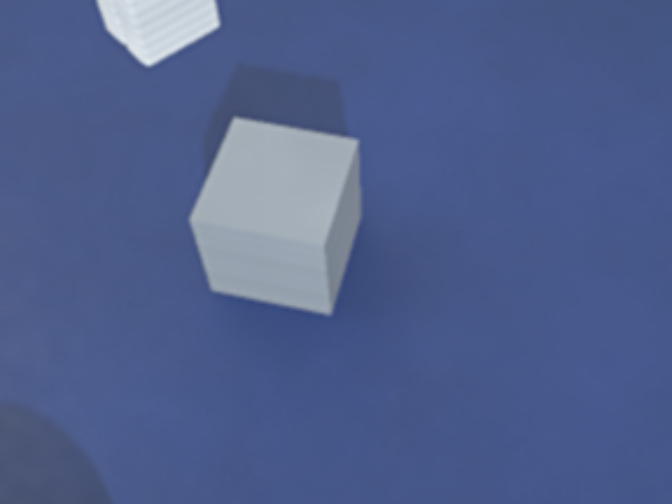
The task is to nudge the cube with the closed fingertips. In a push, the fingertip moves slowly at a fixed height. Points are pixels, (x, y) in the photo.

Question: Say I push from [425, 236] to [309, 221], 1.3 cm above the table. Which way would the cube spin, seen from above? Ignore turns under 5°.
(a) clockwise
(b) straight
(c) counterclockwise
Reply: b
